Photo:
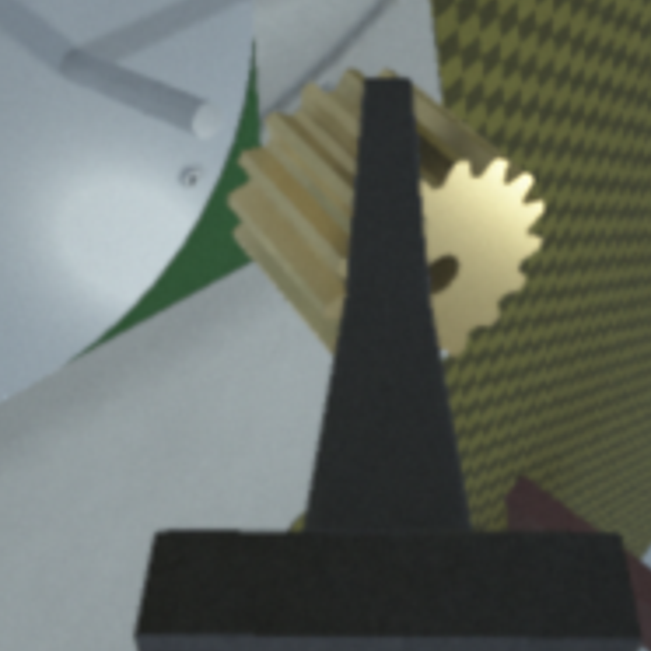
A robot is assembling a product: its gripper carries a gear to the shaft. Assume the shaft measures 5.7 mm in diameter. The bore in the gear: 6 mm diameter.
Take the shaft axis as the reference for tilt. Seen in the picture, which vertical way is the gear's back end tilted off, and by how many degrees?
Down, 16°
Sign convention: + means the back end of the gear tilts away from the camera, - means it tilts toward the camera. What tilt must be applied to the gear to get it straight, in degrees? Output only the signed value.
+7
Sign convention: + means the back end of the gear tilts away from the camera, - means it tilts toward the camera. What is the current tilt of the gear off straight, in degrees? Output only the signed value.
-7
